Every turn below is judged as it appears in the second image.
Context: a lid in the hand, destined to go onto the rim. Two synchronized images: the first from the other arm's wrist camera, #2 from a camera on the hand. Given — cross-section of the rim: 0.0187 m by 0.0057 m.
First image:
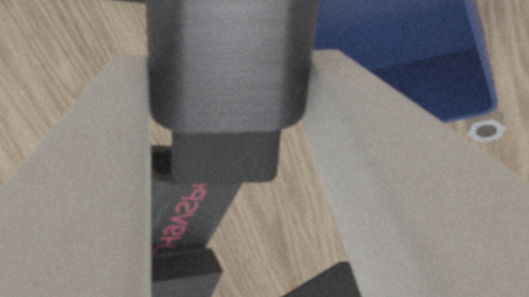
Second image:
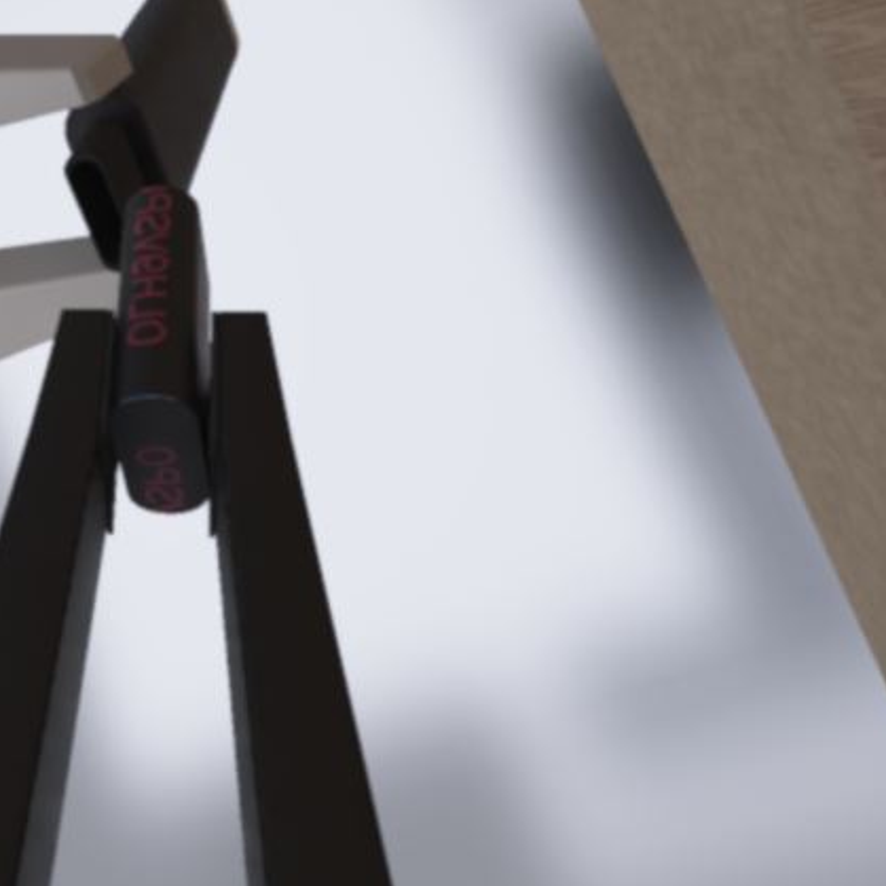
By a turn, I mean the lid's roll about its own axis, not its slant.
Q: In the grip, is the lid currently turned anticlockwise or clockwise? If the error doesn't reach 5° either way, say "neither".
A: anticlockwise
